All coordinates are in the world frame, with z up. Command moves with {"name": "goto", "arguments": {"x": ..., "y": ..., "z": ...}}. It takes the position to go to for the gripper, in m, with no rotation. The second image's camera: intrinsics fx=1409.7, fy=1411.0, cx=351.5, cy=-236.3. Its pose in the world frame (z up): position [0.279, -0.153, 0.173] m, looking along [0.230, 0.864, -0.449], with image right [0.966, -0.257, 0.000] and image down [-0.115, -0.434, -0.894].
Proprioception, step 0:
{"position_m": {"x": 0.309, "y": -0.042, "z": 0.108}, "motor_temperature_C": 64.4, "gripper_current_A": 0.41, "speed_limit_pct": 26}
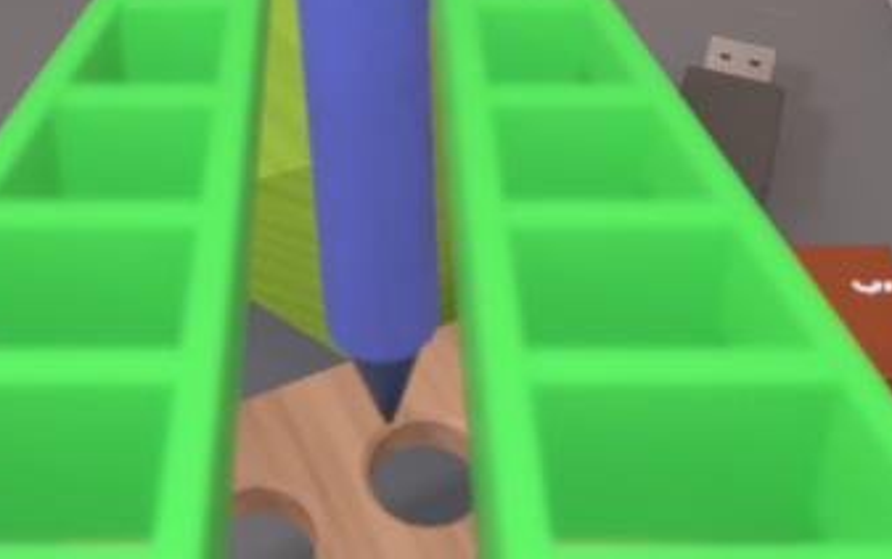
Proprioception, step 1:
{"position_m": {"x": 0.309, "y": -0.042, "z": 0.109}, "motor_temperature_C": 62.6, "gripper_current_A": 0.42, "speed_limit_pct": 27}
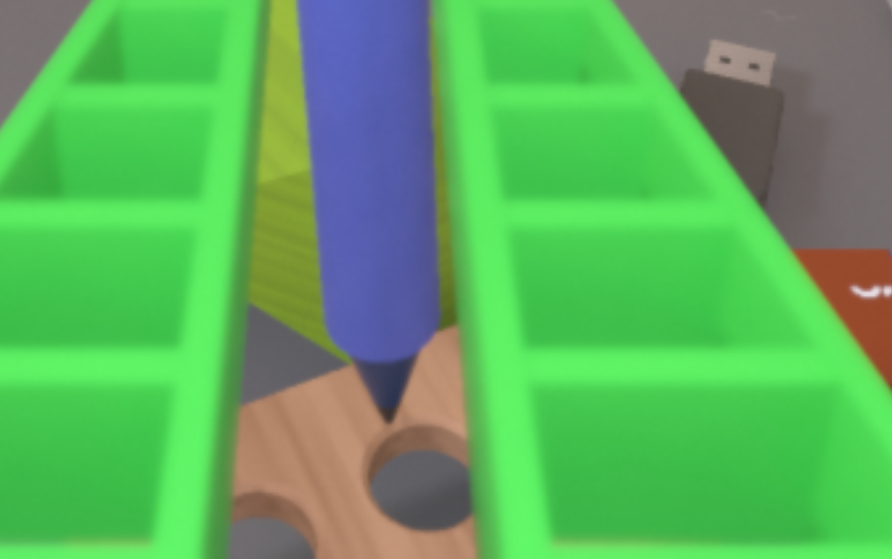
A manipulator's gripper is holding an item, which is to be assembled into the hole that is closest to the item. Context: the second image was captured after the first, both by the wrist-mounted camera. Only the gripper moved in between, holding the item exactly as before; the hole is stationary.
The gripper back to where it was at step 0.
{"name": "goto", "arguments": {"x": 0.309, "y": -0.042, "z": 0.108}}
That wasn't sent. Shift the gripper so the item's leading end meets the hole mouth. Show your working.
Now at {"x": 0.309, "y": -0.042, "z": 0.109}
Move by {"x": 0.005, "y": -0.001, "z": -0.009}
x: 0.309 + 0.005 = 0.314
y: -0.042 - 0.001 = -0.043
z: 0.109 - 0.009 = 0.100
=> {"name": "goto", "arguments": {"x": 0.314, "y": -0.043, "z": 0.100}}
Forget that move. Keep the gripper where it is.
{"name": "goto", "arguments": {"x": 0.309, "y": -0.042, "z": 0.109}}
